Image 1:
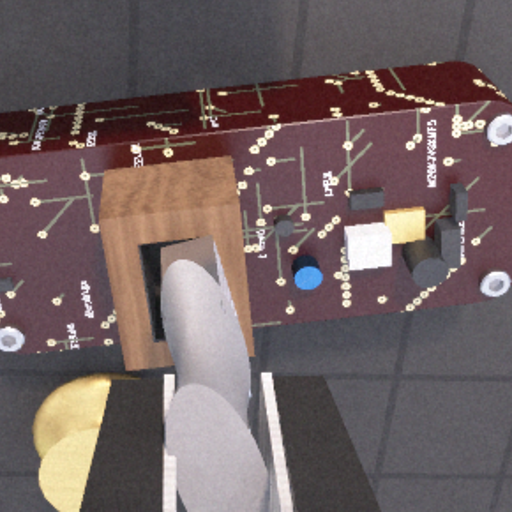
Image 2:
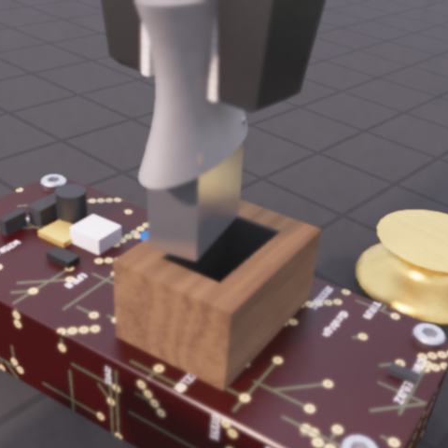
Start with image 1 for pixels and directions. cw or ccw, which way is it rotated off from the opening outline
ccw

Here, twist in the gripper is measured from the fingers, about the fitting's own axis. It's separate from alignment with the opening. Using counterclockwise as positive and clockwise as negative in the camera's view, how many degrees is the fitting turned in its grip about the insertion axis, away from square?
+15°

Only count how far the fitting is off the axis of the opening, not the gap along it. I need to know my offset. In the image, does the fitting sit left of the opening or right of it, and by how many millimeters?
Right of it, 3 mm

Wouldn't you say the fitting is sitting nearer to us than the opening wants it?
Yes
